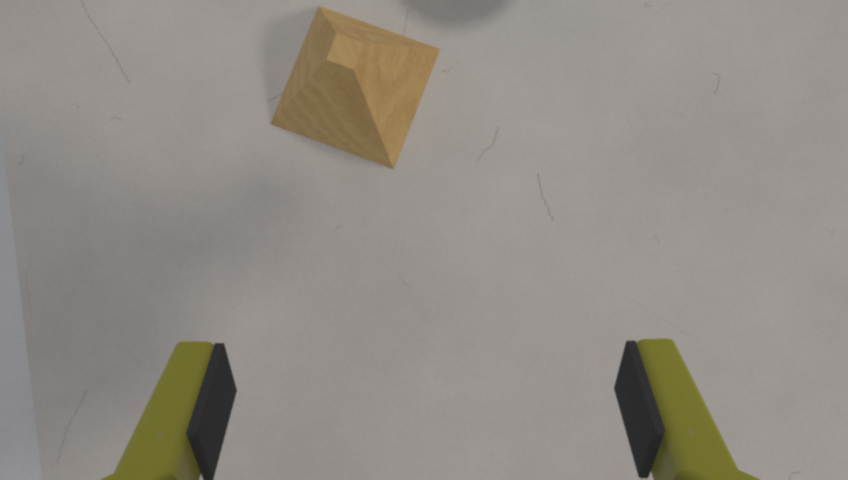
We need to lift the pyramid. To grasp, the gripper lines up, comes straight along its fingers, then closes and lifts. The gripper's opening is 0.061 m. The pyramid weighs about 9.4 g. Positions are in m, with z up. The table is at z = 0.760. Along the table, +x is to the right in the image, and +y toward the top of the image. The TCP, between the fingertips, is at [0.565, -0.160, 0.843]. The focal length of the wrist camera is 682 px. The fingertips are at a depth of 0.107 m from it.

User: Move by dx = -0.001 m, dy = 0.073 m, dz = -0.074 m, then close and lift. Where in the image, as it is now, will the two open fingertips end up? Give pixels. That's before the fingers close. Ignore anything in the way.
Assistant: [310, 80] and [530, 78]

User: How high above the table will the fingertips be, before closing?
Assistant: 0.009 m

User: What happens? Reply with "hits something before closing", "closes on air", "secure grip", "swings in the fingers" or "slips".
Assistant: hits something before closing

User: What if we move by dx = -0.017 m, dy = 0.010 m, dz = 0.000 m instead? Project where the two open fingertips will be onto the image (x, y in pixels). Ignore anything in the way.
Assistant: [126, 305] and [509, 303]

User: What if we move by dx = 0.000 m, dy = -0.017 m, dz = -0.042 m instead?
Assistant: [283, 432] and [566, 430]
